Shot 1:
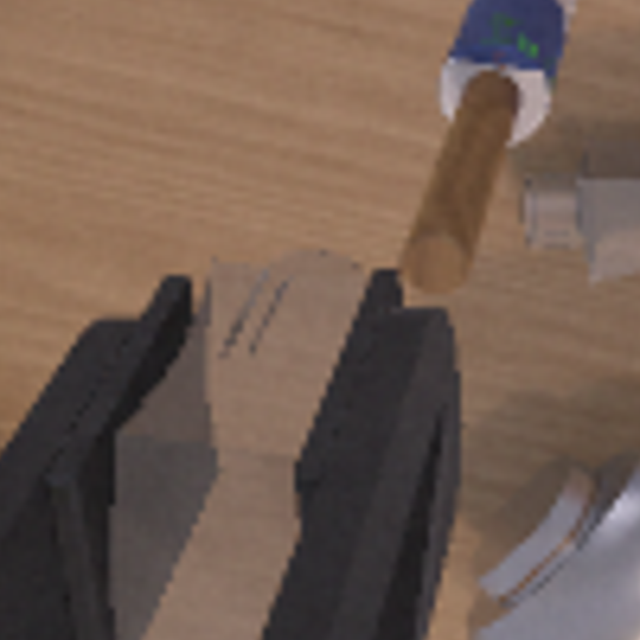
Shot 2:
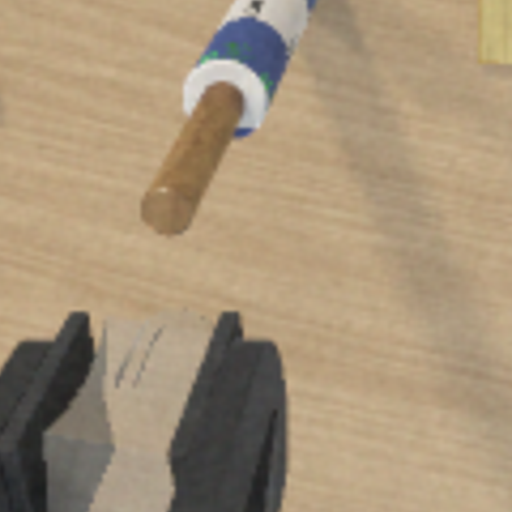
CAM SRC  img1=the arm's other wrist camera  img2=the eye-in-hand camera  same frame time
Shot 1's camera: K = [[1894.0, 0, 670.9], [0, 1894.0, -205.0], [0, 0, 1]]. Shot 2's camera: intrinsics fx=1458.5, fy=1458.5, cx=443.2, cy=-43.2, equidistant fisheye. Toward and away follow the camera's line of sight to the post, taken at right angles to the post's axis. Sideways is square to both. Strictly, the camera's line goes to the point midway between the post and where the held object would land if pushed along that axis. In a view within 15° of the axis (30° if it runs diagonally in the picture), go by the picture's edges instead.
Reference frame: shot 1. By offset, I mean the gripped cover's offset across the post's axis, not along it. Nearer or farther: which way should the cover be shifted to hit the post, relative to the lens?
Farther
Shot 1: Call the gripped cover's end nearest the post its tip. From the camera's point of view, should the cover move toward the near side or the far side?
Toward the far side.
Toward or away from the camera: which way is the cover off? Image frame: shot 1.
Toward the camera
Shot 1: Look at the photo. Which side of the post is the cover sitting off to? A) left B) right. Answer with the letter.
A
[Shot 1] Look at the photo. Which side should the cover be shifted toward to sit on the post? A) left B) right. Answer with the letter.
B
